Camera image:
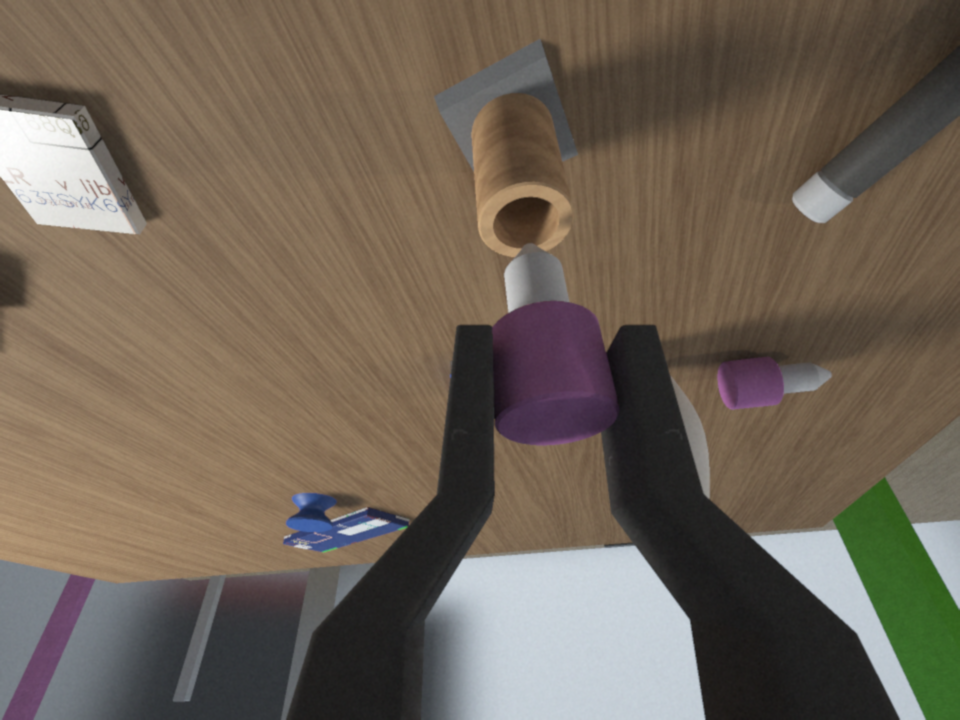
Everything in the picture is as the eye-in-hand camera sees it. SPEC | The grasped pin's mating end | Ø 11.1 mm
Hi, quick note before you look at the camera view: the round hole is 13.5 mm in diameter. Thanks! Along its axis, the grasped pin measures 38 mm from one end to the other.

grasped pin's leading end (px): (529, 248)
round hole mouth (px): (526, 224)
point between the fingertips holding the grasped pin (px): (548, 353)
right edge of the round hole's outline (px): (559, 217)
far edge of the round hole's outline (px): (529, 247)
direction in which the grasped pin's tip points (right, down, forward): [-0.06, -0.85, 0.53]
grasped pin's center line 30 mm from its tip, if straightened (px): (549, 378)
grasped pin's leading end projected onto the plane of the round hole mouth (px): (526, 231)
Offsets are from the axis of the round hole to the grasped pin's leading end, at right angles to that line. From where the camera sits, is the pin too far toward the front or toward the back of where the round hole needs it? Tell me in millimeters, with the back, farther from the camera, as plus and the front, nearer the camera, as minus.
+2 mm
